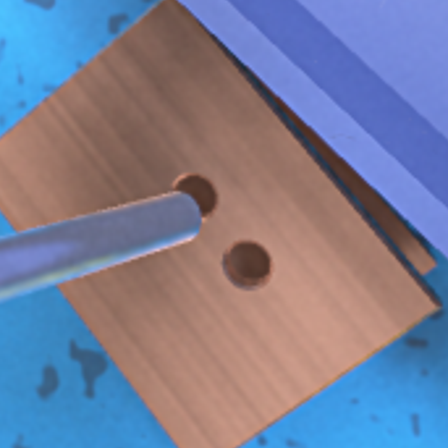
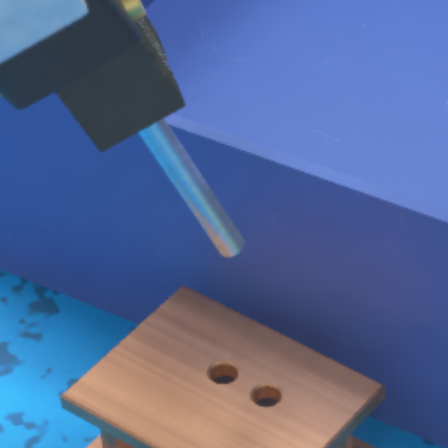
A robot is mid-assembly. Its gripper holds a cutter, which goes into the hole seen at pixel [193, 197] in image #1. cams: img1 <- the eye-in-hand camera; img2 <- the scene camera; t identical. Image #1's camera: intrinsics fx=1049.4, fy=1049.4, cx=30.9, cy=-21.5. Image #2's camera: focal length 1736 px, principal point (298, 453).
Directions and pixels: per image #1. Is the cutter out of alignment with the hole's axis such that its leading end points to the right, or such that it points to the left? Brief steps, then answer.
Leading end at (182, 215)
20 mm back along its center line: (14, 265)
If it were straight, that would be at (121, 284)
The difference has a component of 114.4 px to the left
At about 14.81 px/mm, that's 114.4 / 14.81 = 7.7 mm
Its tail end leans asin(7.7 / 20) = 23° that way, so its leading end points to the right
Answer: right
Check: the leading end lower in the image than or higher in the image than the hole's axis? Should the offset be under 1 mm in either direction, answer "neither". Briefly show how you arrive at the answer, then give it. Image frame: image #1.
Leading end at (182, 215), hole at (193, 197)
Gap along the axis ≈ 22.4 mm
Pushed straight in, it lands at (225, 168)
Its miss has a component of 31.8 px toward the top of the picture
Scale that way ≈ 9.85 px/mm
Offset = 31.8 / 9.85 = 3.2 mm
Answer: higher
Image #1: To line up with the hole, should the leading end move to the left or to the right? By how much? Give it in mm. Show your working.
Leading end at (182, 215), hole at (193, 197)
Gap along the axis ≈ 22.4 mm
Pushed straight in, it lands at (225, 168)
Its miss has a component of 32.0 px to the right
Scale that way ≈ 9.87 px/mm
Offset = 32.0 / 9.87 = 3.2 mm
Answer: 3.2 mm left
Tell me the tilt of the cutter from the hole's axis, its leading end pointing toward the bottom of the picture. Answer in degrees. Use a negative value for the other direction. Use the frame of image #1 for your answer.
0
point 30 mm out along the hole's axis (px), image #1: (120, 277)
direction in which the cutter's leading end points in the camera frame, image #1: [0.67, 0.00, 0.74]
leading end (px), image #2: (233, 248)
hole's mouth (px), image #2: (223, 372)
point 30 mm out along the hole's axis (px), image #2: (213, 226)
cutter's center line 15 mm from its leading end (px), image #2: (188, 181)
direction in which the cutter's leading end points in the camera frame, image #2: [0.39, 0.54, 0.75]
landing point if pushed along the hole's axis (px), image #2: (239, 354)
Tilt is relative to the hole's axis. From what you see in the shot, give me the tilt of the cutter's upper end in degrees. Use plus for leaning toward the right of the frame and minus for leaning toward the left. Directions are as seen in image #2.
-22°
